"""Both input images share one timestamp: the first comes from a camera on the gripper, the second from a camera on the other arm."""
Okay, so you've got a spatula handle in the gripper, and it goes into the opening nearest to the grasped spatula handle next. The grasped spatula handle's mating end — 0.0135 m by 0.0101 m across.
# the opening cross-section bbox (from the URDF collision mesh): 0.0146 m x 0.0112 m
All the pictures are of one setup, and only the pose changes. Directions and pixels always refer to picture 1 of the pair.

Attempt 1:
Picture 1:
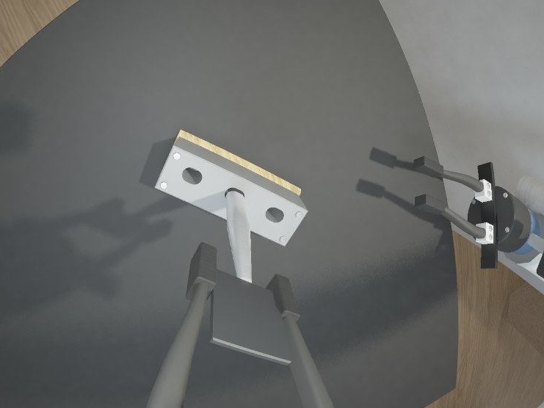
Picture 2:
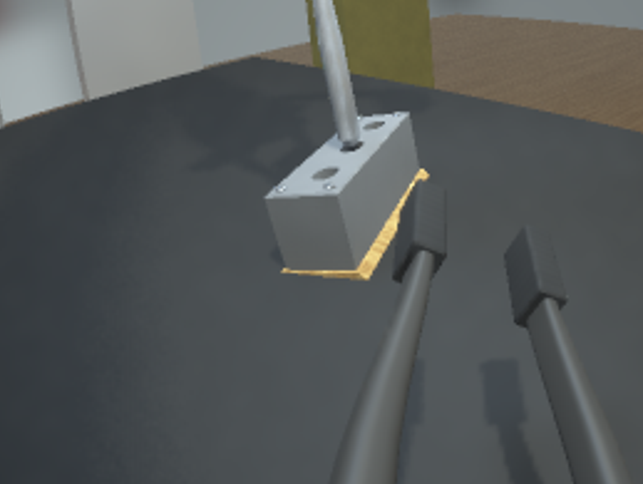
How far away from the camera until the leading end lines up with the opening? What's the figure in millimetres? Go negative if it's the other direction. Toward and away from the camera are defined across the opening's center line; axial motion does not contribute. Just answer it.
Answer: 0.0
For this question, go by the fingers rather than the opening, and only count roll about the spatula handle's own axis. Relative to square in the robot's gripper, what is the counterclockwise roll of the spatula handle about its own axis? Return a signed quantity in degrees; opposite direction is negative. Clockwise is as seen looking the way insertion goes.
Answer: 0
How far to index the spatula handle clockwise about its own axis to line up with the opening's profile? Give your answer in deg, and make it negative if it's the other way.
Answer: 0
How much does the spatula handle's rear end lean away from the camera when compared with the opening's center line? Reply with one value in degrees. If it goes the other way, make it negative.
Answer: 0
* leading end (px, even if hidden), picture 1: (234, 196)

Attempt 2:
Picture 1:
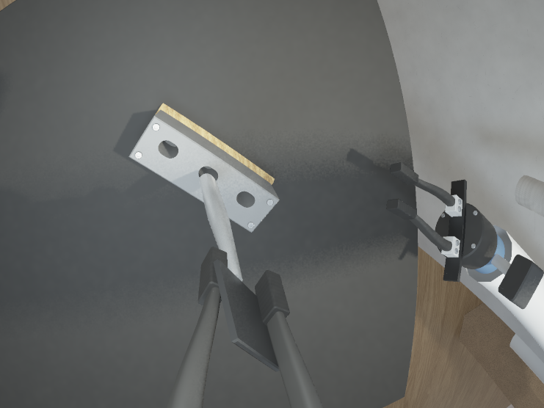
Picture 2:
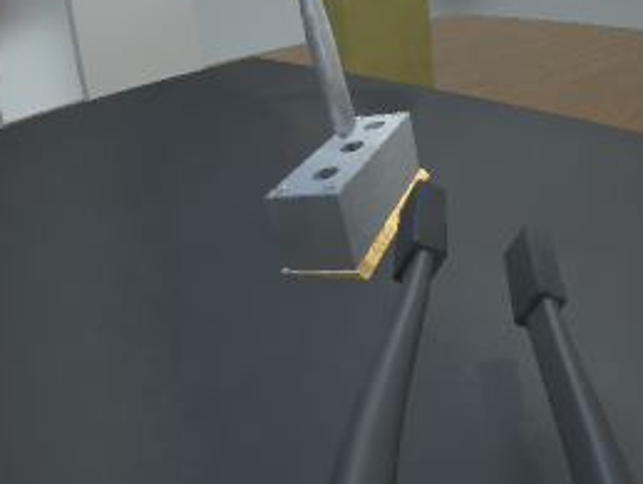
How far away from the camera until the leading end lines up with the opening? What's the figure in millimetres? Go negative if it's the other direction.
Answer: -1.2
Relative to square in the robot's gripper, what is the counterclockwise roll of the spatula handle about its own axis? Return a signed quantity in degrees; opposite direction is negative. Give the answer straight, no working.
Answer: -27
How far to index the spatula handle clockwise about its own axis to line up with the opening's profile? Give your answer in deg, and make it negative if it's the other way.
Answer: -18
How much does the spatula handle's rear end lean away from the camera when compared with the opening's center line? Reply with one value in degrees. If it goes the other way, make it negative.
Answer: 5
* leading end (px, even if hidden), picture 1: (207, 179)

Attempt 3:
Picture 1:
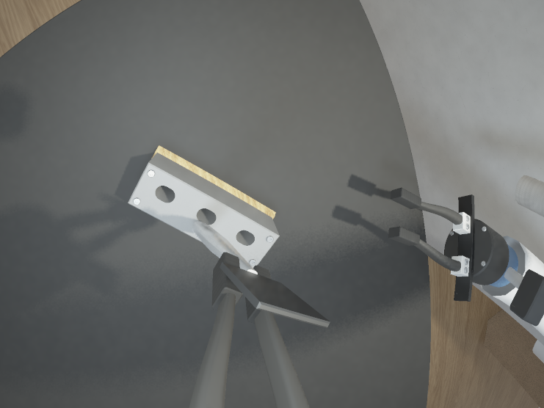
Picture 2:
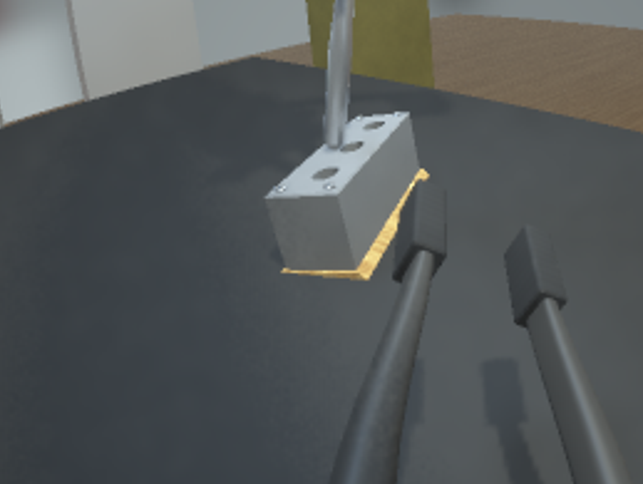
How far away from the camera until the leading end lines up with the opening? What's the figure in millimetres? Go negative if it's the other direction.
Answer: -8.5
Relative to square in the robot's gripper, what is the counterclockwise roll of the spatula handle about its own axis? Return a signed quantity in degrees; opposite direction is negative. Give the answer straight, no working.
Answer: 1
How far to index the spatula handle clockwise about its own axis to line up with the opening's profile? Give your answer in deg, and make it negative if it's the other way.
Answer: 5
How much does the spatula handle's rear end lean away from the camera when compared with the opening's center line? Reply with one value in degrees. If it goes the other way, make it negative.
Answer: -14
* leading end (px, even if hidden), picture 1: (199, 227)

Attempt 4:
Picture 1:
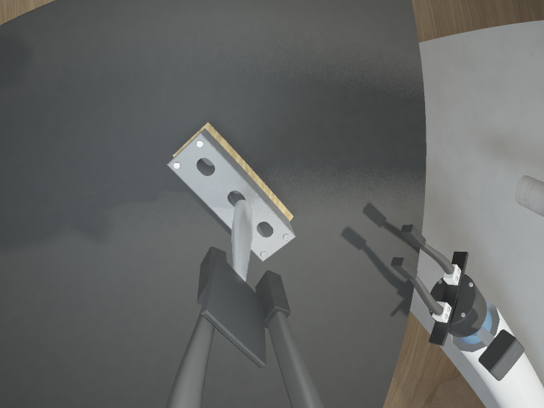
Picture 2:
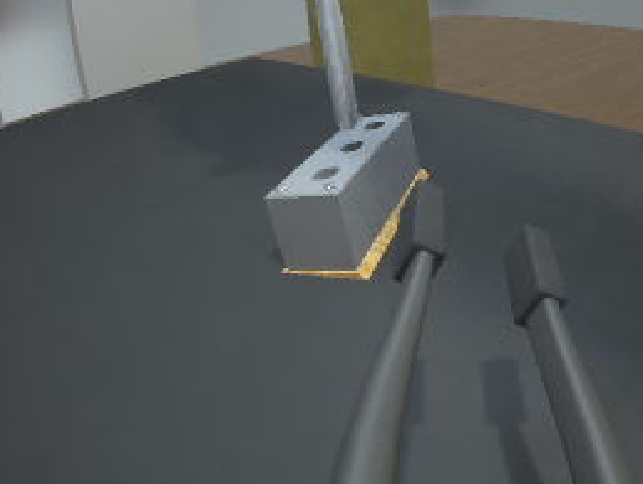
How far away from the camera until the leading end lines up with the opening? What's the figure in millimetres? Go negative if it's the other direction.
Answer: -2.0
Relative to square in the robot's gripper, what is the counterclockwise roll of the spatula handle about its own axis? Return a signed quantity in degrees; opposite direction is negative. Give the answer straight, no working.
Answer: -23
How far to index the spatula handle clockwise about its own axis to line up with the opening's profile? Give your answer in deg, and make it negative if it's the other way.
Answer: -2
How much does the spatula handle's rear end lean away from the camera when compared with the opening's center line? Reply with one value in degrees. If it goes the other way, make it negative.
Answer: -3
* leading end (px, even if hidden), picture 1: (243, 206)

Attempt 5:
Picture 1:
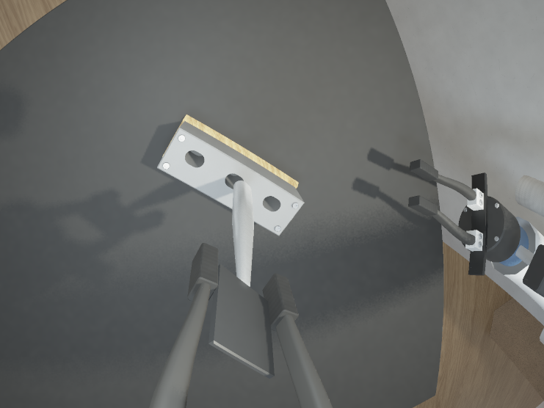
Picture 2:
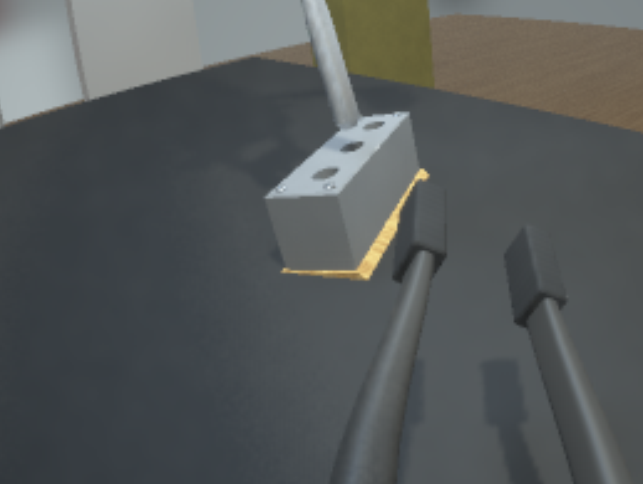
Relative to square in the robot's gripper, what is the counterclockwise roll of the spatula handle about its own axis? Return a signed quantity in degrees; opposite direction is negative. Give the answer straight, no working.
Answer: -18
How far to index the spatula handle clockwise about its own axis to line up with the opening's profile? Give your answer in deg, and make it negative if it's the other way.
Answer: -13
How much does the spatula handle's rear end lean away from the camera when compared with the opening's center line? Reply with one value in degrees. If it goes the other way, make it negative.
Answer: 4
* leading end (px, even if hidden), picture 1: (242, 186)
